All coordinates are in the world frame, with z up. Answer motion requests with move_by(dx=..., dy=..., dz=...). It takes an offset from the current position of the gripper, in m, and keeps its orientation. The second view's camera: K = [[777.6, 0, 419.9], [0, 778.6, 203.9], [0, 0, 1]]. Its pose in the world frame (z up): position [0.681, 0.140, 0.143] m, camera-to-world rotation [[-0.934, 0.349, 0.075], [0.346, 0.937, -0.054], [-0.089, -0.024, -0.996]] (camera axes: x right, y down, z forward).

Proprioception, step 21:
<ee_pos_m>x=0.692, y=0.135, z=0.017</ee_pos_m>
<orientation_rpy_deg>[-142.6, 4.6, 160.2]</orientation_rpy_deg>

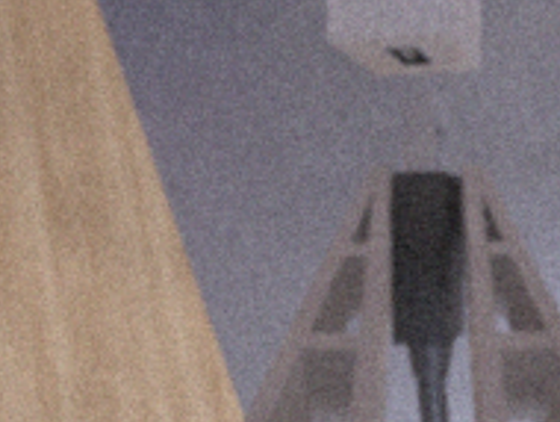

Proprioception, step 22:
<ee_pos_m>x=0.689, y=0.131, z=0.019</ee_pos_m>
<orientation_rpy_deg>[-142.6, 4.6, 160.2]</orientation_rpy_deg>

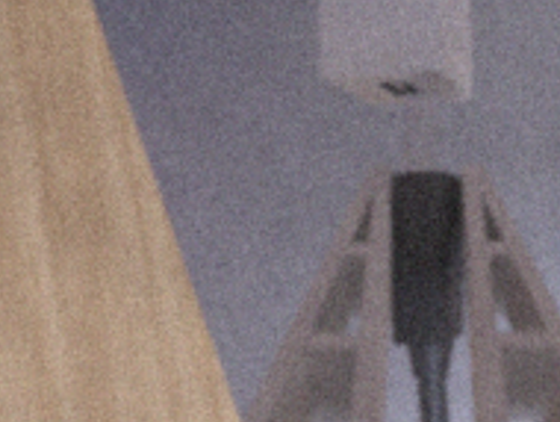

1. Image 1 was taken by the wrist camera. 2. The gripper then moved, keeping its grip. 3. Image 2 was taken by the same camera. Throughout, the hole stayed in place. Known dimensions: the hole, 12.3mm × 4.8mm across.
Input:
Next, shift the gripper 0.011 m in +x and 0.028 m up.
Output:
move_by(dx=0.011, dy=0.000, dz=0.028)
